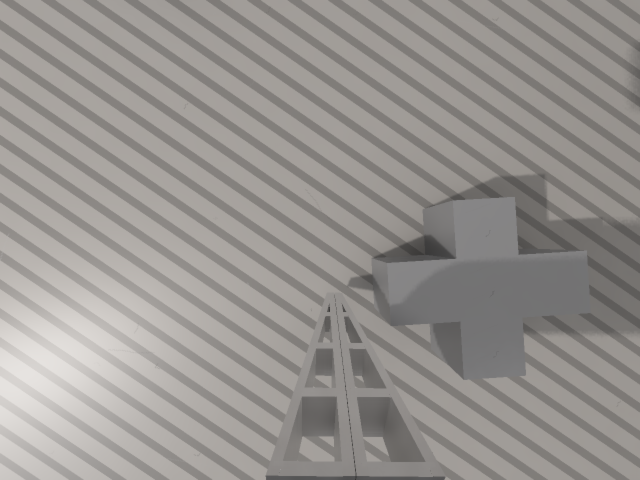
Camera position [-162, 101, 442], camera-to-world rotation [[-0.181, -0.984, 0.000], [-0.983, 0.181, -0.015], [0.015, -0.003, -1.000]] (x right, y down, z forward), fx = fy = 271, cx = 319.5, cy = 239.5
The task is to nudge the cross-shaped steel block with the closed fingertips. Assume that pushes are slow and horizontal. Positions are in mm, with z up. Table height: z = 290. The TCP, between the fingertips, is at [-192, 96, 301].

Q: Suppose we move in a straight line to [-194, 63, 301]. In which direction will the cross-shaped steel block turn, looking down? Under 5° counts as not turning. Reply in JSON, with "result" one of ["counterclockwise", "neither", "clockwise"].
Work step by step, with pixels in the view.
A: The push goes from [334, 296] to [398, 288].
In the view, it goes mostly right.
The center of mass is at [467, 282]. Projected to the push's height, it's at [461, 280].
The push's line passes through the center of mass.
Pushing right, through the center of mass, slides it with almost no turn.
Answer: {"result": "neither"}

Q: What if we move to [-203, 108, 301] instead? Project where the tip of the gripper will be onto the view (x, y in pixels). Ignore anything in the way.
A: [316, 321]

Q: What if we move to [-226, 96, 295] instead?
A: [344, 355]

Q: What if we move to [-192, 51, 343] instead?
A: [464, 296]
